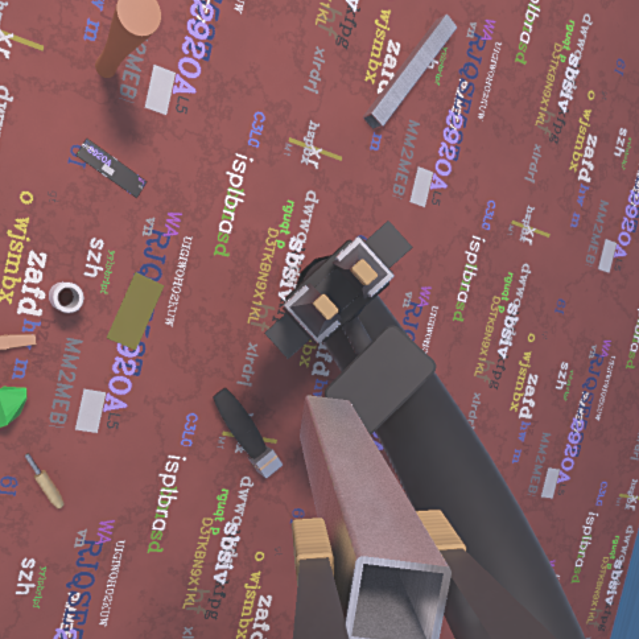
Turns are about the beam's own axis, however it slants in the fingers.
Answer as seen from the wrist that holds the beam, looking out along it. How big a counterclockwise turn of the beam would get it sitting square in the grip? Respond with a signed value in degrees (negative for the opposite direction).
12

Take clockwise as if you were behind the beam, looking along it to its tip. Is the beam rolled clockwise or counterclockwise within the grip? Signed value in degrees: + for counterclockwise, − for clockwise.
-12

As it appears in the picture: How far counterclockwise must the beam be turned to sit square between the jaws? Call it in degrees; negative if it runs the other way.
12

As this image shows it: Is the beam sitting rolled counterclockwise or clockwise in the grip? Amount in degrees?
12 degrees clockwise
